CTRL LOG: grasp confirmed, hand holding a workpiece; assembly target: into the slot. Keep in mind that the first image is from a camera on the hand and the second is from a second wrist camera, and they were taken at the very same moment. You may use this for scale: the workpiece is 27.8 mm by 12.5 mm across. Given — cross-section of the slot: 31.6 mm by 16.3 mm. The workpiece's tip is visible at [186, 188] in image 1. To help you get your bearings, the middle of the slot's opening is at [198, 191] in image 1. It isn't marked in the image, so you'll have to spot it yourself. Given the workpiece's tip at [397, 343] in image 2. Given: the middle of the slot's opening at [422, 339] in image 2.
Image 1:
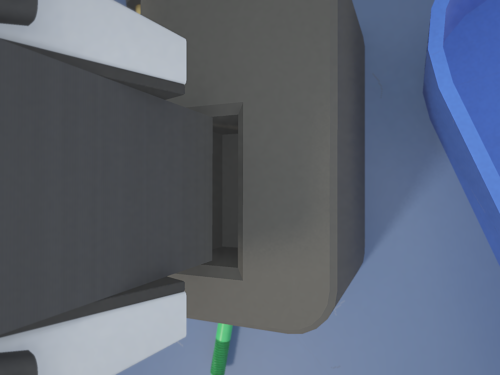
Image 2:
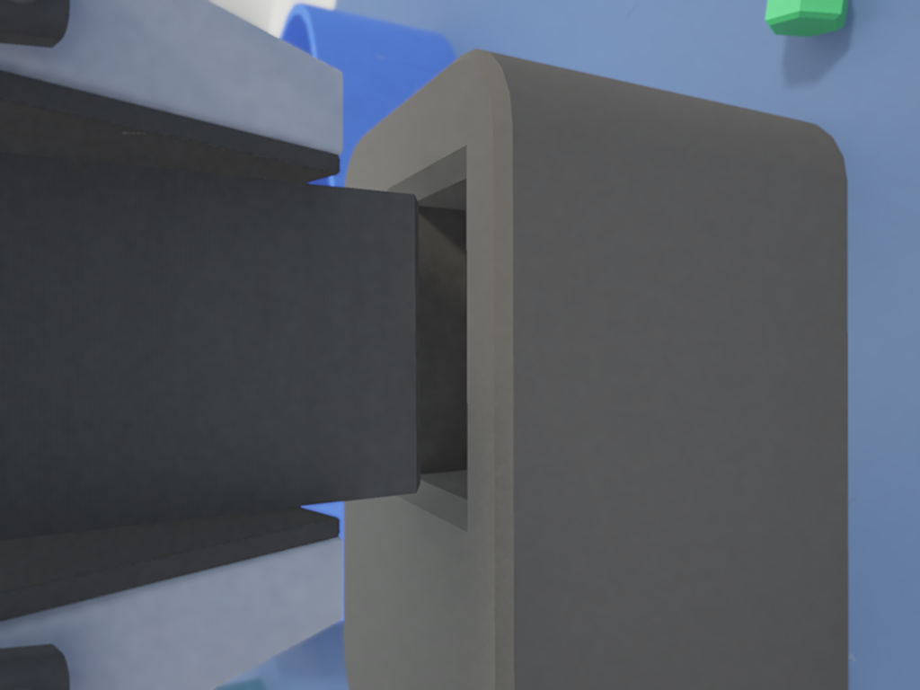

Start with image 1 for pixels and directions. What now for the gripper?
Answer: It's lined up and straight, so push it straight in.
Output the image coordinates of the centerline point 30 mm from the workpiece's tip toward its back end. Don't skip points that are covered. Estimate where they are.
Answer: [59, 187]
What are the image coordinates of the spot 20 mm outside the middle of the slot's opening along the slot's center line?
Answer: [134, 191]
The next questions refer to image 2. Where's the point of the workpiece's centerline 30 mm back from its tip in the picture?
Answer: [54, 346]
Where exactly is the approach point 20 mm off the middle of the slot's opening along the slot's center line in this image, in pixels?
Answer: [221, 339]
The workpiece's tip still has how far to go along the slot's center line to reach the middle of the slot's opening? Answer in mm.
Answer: 3.2 mm
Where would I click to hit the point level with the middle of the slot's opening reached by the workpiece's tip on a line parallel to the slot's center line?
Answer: [425, 343]
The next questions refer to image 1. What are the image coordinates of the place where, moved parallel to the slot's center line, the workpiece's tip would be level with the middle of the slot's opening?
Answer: [195, 188]
